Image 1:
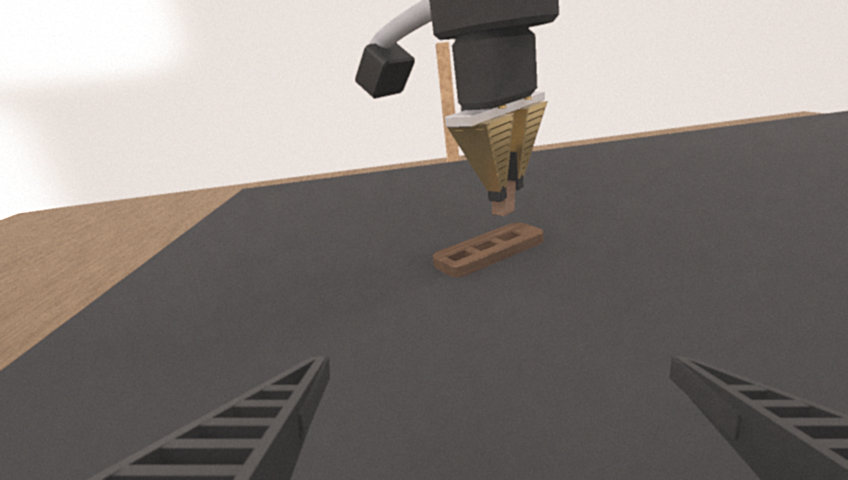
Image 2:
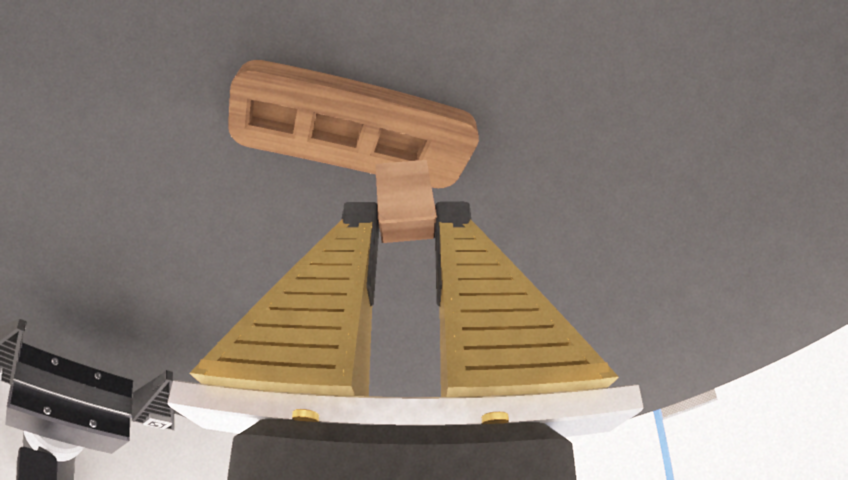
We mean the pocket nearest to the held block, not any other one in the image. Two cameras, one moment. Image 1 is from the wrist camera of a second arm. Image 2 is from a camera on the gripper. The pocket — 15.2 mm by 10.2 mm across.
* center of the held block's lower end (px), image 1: (503, 212)
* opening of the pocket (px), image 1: (508, 235)
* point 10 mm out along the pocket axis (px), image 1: (508, 222)
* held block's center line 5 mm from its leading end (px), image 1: (503, 205)
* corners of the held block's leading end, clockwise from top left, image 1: (492, 214), (502, 209), (513, 211), (503, 216)
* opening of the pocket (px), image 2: (400, 148)
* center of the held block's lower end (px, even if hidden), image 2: (401, 172)
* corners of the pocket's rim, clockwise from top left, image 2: (382, 130), (427, 142), (417, 164), (373, 154)
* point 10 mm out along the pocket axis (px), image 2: (399, 168)
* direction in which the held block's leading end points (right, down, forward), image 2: [-0.11, -0.81, 0.58]
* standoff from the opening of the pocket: 16 mm
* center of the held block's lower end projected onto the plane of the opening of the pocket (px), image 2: (402, 138)
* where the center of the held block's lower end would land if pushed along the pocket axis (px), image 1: (504, 234)
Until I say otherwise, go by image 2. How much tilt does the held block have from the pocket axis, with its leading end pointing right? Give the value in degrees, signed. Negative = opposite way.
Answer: -5
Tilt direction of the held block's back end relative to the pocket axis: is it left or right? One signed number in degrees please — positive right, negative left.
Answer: +5
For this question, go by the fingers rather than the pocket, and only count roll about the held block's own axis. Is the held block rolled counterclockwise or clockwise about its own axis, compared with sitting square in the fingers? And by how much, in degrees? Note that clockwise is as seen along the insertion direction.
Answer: 0 degrees
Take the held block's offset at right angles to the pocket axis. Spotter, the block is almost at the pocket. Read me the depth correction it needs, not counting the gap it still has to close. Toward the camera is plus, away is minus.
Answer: -4 mm
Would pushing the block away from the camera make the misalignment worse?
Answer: No
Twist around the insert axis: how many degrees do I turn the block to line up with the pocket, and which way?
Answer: 19°, clockwise
